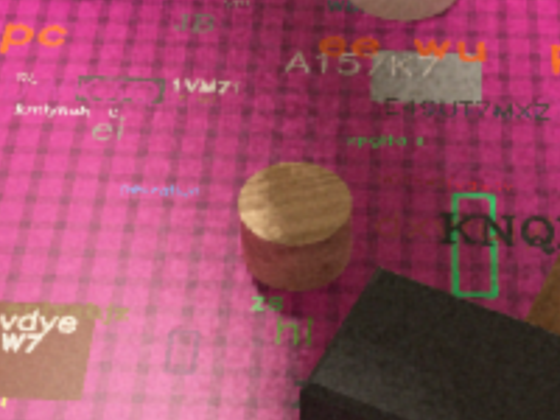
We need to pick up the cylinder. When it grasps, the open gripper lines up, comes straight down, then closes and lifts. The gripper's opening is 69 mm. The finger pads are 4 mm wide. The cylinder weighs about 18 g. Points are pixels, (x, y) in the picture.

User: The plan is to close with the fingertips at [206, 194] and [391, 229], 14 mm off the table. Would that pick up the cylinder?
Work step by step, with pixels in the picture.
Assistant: Way in: clear.
The fingers overlap it by 10 mm from their tips.
Width at the pads: 39 mm
Once gripped, the pads press on it about 10° from head-on.
Weight: about 18 g
Center of mass: [295, 226], 5 mm horizontally from the middle of where it's gripped
The pads can hold that.
Answer: Yes.
